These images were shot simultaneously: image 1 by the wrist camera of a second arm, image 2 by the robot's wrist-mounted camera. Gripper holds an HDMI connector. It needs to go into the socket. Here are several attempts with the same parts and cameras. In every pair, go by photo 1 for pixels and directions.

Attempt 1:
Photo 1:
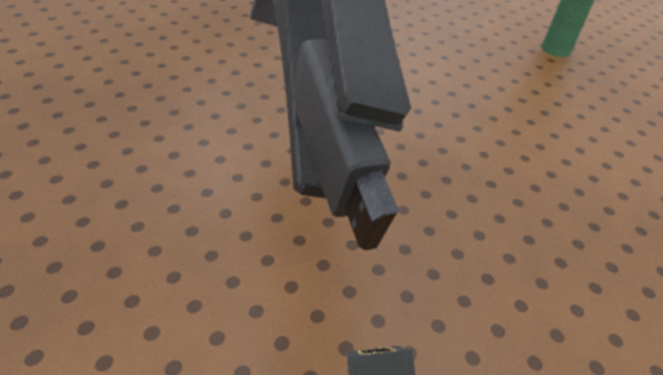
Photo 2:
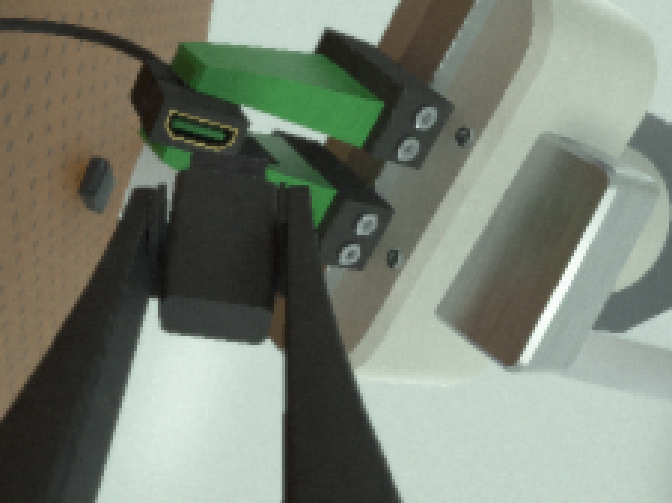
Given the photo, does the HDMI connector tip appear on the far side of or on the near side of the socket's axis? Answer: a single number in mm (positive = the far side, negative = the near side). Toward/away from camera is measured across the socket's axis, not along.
0
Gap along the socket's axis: 19 mm

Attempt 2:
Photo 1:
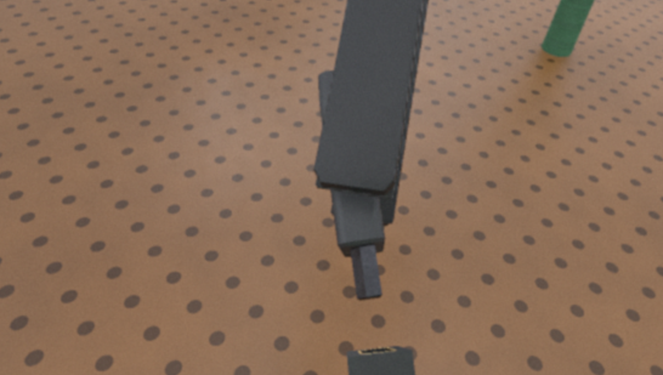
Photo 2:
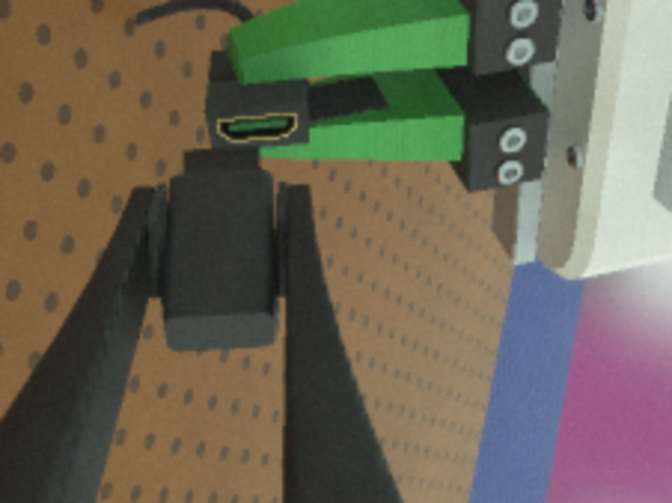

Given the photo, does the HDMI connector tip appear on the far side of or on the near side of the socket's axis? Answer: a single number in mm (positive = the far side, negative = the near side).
6
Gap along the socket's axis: 9 mm

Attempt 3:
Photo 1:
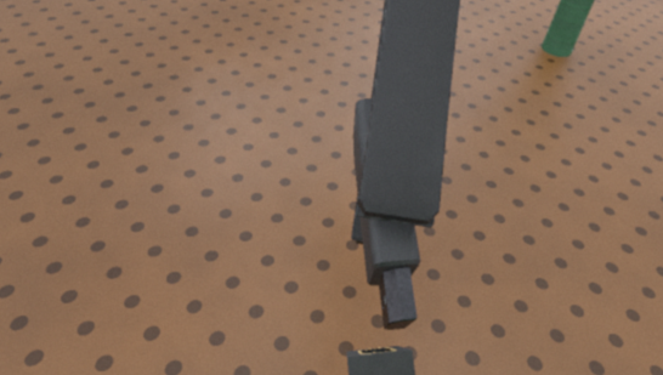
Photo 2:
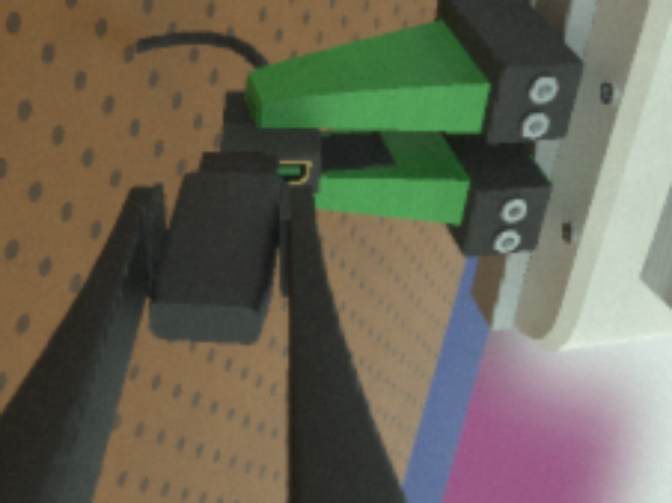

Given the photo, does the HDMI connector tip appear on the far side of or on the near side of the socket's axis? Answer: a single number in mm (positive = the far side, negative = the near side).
6
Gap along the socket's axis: 3 mm

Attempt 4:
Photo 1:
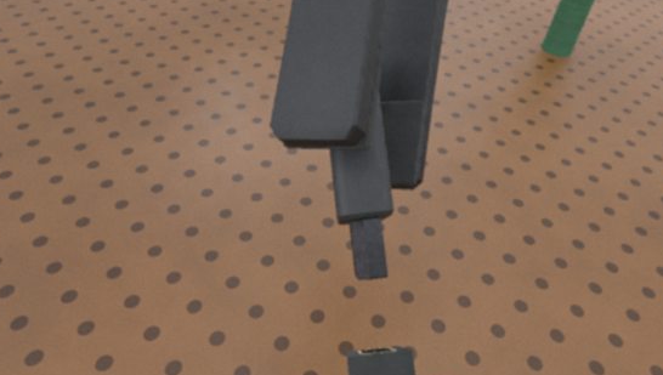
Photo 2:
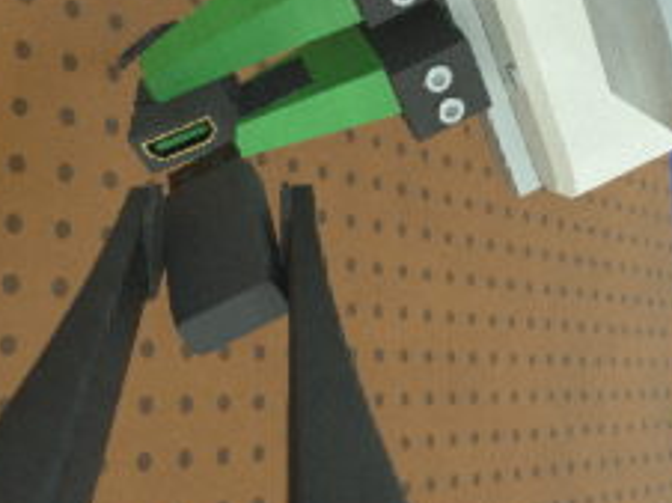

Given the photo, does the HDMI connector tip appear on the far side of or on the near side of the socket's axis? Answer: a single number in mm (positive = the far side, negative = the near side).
-6
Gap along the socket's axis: 11 mm
